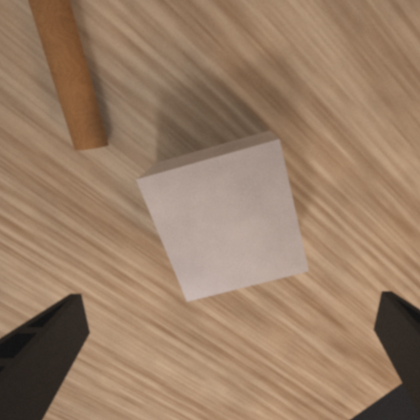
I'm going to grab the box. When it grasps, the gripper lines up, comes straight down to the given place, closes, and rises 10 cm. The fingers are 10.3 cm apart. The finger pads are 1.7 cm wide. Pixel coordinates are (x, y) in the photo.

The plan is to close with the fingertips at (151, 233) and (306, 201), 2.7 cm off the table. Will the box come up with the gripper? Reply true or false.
true
